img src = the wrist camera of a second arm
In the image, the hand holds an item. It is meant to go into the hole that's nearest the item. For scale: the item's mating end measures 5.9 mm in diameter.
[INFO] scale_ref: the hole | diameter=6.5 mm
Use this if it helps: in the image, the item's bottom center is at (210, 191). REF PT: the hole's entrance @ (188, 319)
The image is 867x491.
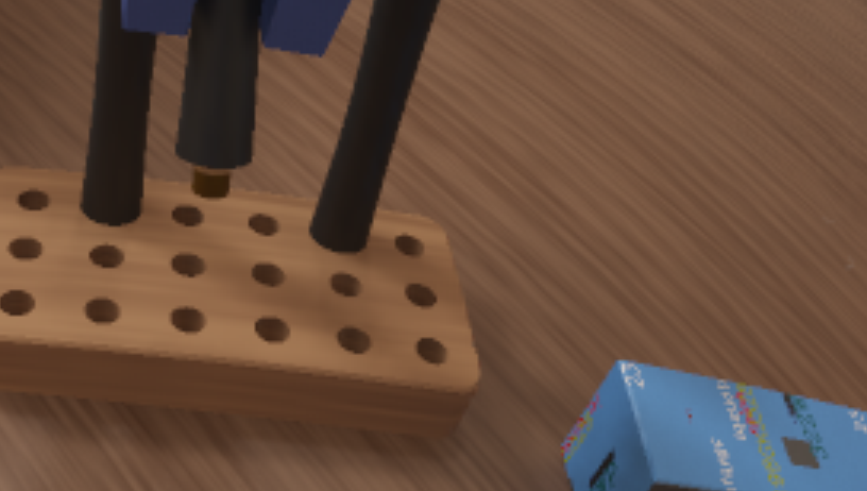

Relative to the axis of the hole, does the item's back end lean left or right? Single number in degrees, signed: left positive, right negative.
4
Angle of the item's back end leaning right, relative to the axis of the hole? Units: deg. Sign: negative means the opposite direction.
-4
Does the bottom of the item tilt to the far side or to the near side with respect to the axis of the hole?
near side
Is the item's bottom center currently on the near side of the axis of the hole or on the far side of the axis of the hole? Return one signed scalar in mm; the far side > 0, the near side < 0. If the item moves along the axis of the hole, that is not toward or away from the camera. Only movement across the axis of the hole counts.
1.7
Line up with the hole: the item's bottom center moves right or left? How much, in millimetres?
0.4 mm right
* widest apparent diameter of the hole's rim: 37 px
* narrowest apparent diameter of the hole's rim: 26 px
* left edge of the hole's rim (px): (170, 316)
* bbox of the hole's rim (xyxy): [170, 306, 206, 333]
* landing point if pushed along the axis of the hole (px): (187, 312)
